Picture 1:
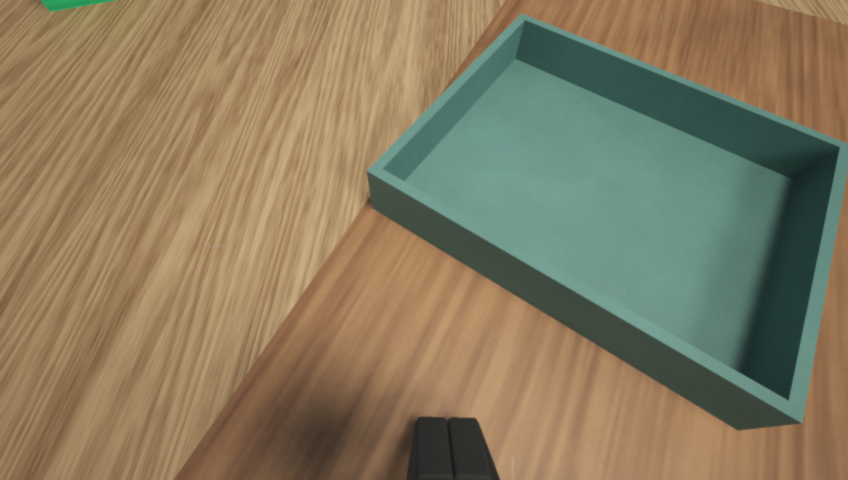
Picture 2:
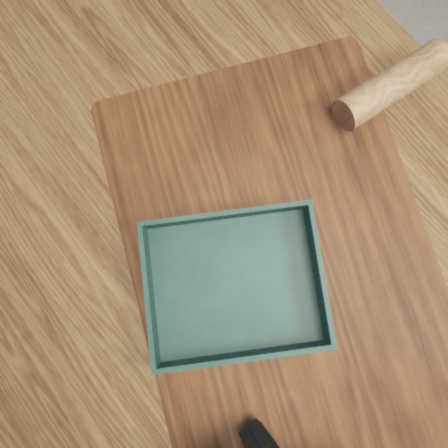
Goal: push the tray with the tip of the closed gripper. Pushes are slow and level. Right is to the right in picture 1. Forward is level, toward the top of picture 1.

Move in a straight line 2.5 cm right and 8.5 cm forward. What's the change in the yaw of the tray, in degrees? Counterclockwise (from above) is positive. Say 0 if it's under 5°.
-16

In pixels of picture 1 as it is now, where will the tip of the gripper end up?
(502, 198)

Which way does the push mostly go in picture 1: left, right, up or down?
up

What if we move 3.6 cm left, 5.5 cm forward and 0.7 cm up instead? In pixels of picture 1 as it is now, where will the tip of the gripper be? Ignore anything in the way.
(337, 254)

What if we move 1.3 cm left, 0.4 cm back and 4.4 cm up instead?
(398, 446)

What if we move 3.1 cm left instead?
(336, 439)

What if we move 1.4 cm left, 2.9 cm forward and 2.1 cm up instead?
(398, 315)
